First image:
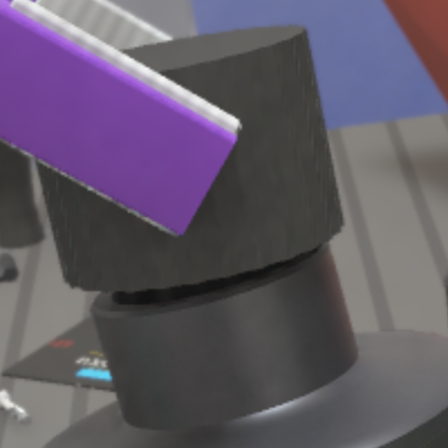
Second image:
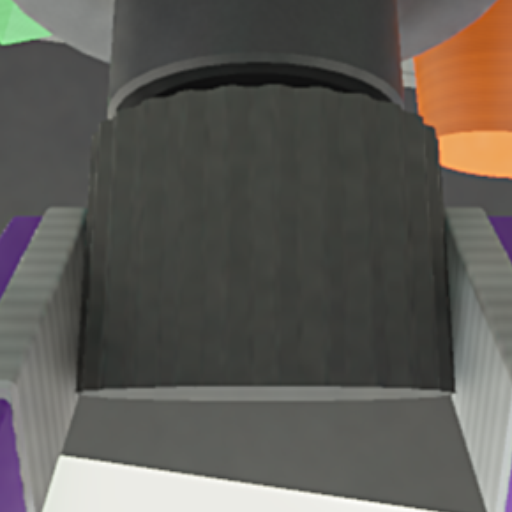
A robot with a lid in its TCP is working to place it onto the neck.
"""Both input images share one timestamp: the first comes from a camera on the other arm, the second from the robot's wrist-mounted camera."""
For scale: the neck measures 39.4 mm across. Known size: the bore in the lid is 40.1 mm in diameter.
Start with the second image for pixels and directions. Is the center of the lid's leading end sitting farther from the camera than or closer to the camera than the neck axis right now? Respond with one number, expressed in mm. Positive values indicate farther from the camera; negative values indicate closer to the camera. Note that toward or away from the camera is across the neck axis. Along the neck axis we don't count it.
0.2
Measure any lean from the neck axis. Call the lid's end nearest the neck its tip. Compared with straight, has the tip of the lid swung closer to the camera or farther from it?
closer
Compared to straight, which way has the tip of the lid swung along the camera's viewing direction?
Toward the camera
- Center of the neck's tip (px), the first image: [208, 270]
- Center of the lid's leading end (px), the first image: [204, 250]
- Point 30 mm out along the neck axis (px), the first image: [156, 86]
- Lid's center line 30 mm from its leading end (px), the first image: [164, 63]
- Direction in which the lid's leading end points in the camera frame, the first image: [0.17, 0.94, 0.30]
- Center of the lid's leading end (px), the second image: [265, 150]
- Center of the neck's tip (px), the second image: [256, 128]
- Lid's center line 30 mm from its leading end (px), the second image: [265, 384]
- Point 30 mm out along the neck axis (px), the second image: [258, 356]
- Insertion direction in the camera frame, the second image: [-0.01, -0.93, 0.37]
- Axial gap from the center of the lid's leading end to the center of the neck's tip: 3.1 mm
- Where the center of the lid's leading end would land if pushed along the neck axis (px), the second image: [265, 128]
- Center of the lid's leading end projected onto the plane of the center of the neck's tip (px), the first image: [210, 268]
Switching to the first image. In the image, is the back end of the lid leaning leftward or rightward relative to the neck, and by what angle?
Rightward, 4°
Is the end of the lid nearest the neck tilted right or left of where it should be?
left
